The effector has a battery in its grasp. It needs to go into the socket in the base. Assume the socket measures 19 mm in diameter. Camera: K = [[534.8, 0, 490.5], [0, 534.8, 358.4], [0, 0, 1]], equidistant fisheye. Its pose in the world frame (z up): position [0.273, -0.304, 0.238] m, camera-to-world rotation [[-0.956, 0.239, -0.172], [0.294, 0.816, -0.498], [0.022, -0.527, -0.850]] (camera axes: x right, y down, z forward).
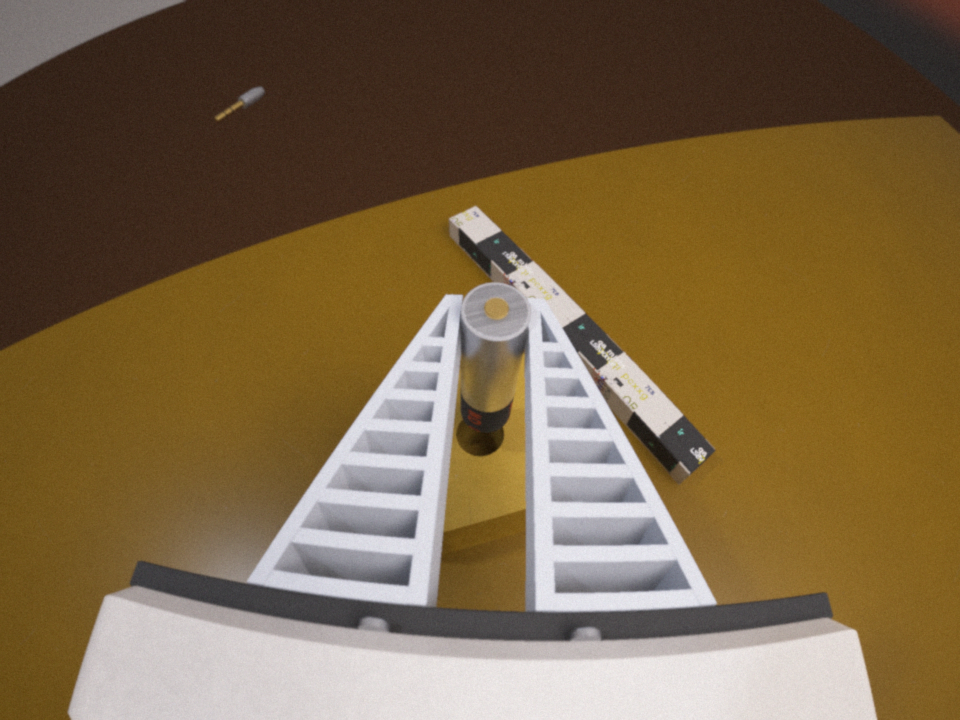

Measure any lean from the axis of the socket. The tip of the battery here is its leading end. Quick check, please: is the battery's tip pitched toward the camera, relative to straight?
No
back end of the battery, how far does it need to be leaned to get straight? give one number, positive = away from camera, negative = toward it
+3°
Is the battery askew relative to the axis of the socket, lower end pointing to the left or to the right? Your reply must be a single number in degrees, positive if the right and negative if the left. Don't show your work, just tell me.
-2
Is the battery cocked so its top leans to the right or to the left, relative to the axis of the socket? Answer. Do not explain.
right
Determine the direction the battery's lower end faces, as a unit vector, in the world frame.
[0.01, -0.06, -1.00]
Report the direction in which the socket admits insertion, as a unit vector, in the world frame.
[0.00, 0.00, -1.00]
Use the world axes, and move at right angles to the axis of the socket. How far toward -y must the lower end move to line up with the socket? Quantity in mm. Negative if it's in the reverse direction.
-1.1
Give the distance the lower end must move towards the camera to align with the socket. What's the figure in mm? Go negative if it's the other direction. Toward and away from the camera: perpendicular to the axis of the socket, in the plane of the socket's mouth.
1.7
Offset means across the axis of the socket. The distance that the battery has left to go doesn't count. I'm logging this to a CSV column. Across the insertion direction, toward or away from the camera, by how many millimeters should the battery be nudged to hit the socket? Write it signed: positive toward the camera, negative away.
1.7
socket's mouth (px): (480, 434)
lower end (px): (485, 409)
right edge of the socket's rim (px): (504, 434)
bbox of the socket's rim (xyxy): [456, 412, 504, 456]
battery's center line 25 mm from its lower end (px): (488, 379)
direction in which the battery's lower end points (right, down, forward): [-0.05, 0.48, 0.88]
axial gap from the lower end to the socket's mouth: 18.3 mm
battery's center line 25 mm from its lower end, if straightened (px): (486, 375)
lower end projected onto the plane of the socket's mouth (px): (484, 430)
